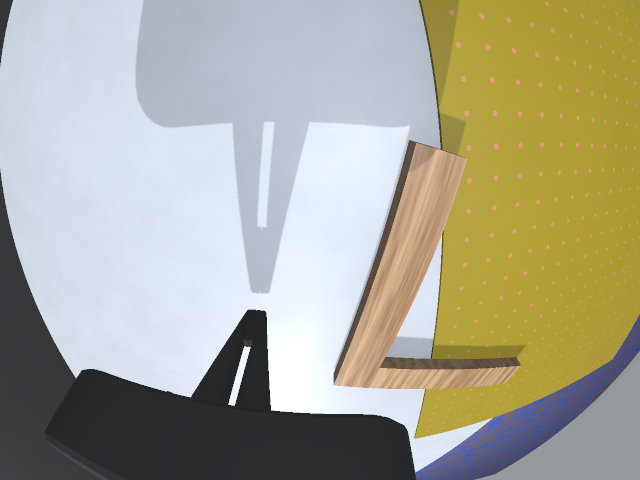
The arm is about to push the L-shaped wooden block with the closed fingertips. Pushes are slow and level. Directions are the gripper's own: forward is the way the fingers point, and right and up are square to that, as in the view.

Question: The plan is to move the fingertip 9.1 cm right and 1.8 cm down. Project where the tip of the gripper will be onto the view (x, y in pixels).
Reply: (404, 338)

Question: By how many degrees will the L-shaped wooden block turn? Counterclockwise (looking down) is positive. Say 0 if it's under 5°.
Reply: 0

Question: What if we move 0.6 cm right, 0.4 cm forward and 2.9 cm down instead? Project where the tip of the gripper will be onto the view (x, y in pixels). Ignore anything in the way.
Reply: (271, 342)

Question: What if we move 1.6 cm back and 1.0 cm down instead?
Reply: (253, 344)
